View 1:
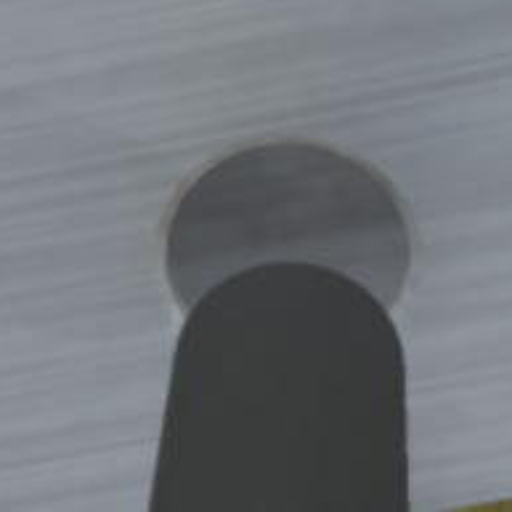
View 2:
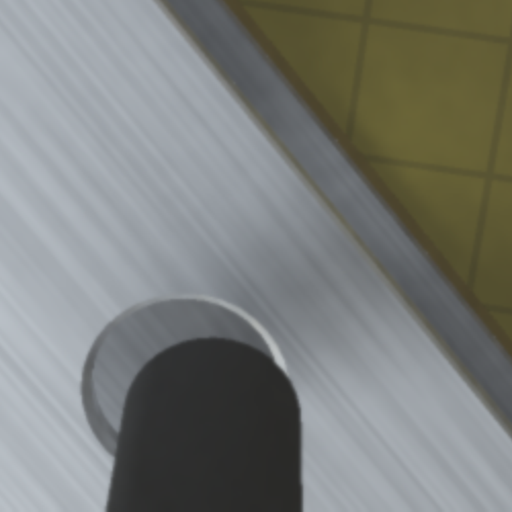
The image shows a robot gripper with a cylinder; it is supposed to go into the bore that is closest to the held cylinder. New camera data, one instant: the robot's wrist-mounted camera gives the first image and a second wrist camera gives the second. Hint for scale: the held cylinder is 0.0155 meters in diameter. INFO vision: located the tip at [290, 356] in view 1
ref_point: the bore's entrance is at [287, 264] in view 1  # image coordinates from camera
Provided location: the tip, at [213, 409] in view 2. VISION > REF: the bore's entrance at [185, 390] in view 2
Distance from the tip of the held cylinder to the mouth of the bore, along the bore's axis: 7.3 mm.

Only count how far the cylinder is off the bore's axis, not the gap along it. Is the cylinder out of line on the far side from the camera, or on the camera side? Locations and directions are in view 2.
On the camera side, 2.1 mm.

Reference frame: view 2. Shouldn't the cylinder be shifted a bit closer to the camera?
No

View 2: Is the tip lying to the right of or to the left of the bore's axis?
Right

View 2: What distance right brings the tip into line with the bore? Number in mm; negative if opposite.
-2.7
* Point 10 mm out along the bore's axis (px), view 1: [282, 327]
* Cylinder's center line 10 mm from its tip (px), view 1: [285, 428]
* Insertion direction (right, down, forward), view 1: [0.00, -0.24, 0.97]
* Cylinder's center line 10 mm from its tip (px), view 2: [208, 465]
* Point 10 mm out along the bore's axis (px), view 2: [179, 442]
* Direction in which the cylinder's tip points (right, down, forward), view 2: [0.00, -0.24, 0.97]
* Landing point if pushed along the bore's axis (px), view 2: [215, 371]
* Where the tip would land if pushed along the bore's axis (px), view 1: [293, 308]

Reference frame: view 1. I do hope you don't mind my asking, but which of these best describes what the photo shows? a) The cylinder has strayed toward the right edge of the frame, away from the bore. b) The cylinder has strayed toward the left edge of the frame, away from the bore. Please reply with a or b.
a

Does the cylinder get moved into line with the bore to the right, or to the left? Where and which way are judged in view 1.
left
